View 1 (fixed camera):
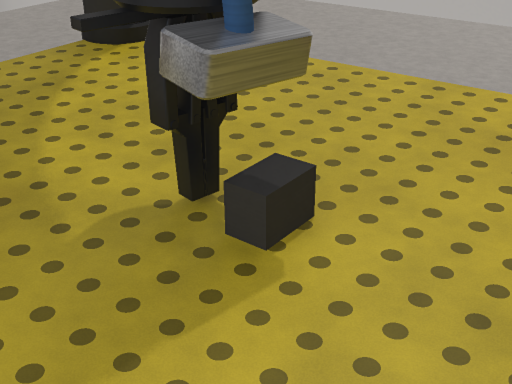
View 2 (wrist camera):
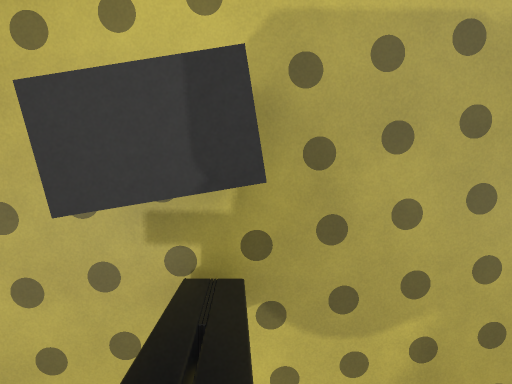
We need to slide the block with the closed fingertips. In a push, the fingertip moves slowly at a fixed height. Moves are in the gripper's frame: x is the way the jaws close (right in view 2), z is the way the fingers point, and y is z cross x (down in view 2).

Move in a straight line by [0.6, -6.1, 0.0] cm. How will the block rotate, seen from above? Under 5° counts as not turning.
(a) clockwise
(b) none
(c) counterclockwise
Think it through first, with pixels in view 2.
The push goes from [213, 298] to [235, 118].
In view 2, it goes mostly up.
The center of mass is at [168, 138]. Projected to the push's height, it's at [180, 141].
The push's line passes right of the center of mass.
Pushing up, right of the center of mass, turns it counterclockwise.
Answer: c
